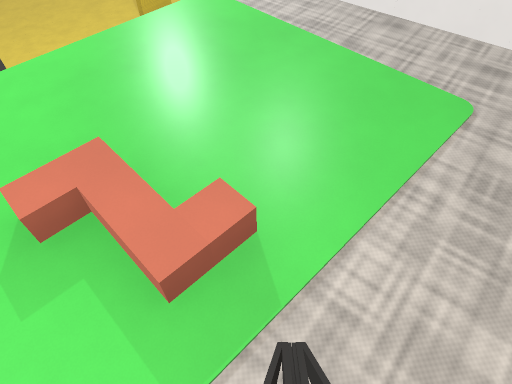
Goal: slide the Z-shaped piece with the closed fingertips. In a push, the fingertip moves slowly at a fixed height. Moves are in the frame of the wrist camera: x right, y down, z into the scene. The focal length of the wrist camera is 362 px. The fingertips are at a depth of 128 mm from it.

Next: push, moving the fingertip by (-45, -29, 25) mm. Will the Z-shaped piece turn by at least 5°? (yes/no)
no

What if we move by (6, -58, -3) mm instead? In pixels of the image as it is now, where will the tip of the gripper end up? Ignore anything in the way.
(310, 185)
